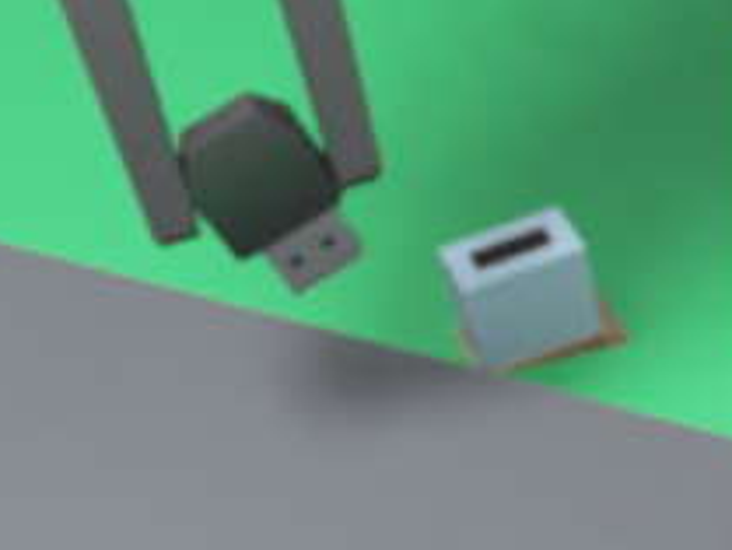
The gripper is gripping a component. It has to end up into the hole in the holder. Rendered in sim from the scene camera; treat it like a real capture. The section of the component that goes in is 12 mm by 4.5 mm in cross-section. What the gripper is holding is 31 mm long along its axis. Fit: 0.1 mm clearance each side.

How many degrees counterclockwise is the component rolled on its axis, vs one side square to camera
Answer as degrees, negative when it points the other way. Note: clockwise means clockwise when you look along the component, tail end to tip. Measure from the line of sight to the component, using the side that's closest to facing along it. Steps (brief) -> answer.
Across its tip, its midline runs from (293, 290) to (364, 246)
Square to the camera, that would run from (295, 294) to (362, 242)
So it's rolled about 11° clockwise
So: -11
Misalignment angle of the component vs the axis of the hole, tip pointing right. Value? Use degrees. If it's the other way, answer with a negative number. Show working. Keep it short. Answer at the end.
Tip at (328, 268)
30 mm back along its center line: (219, 127)
If it were straight, that would be at (277, 97)
The difference has a component of 63.4 px left
At about 7.39 px/mm, that's 63.4 / 7.39 = 8.6 mm
Its tail end leans asin(8.6 / 30) = 17° that way, so its tip points right
So: 17
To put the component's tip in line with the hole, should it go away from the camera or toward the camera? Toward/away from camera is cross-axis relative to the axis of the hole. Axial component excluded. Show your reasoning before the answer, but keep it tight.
Tip at (328, 268), hole at (510, 248)
Gap along the axis ≈ 14.8 mm
Pushed straight in, it lands at (352, 346)
Its miss has a component of 52.1 px toward the camera
Scale that way ≈ 4.05 px/mm
Offset = 52.1 / 4.05 = 12.9 mm
So: Away
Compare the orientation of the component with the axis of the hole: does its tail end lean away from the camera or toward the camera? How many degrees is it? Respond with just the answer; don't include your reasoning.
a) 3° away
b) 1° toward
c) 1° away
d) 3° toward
d
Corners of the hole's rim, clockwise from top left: (468, 254), (542, 227), (553, 243), (478, 270)
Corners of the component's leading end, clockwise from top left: (290, 281), (360, 237), (367, 255), (296, 299)
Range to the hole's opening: 33.7 cm
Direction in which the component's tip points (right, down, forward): [0.44, 0.69, 0.58]
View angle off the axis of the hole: 53°
